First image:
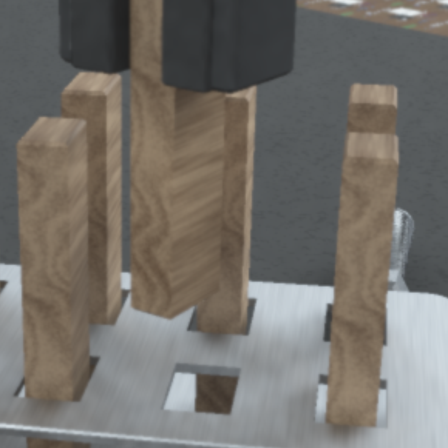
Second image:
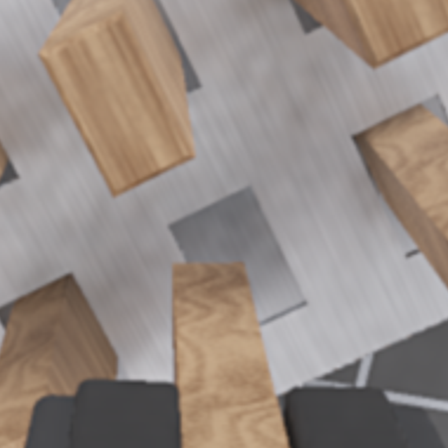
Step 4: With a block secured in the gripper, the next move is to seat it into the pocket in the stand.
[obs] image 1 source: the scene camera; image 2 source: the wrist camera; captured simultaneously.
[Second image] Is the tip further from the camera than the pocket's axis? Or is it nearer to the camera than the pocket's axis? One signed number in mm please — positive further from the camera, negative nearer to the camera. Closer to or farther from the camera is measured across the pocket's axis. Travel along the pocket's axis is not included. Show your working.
The second image: tip at (207, 319), pocket at (238, 265)
The first image: tip at (175, 302), pocket at (202, 387)
Let g be the gap along the axis, d the offset away from the second image's camera, and s the offset to the right in the second image
s ≈ -5.3 mm
In the second image it looks 6.0 mm out along the axis: 0.3 g + 0.95 d + 0.05 s = 6.0
In the first image it looks 15.7 mm out along the axis: 0.89 g - 0.42 d - 0.18 s = 15.7
Solving: g = 17.1 mm, d = 1.2 mm
Final answer: 1.2
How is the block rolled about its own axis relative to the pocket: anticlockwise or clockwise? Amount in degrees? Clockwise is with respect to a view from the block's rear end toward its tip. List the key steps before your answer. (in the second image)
Across its tip, its midline runs from (177, 319) to (237, 319)
Matched to the pocket, that would run from (180, 332) to (234, 306)
So it's rolled about 26° clockwise
Final answer: Clockwise, 26°
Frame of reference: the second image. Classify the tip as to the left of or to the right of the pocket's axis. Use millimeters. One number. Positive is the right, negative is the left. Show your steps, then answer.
Tip at (207, 319), pocket at (238, 265)
Gap along the axis ≈ 17.2 mm
Pushed straight in, it lands at (202, 279)
Its miss has a component of 37.7 px to the left
Scale that way ≈ 7.08 px/mm
Offset = 37.7 / 7.08 = 5.3 mm
Final answer: -5.3
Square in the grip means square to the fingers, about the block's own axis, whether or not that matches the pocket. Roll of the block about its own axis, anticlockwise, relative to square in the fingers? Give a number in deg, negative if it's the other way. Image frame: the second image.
3
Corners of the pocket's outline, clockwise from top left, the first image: (175, 362), (241, 367), (230, 415), (160, 409)
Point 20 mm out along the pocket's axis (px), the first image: (204, 290)
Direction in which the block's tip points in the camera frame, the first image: [0.00, 0.92, 0.40]
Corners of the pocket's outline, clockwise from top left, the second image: (167, 225), (250, 184), (308, 304), (227, 342)
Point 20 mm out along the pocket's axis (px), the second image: (248, 311)
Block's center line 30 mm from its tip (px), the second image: (219, 413)
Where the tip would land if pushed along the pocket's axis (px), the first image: (174, 384)
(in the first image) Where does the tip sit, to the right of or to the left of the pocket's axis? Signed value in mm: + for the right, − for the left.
-5.3
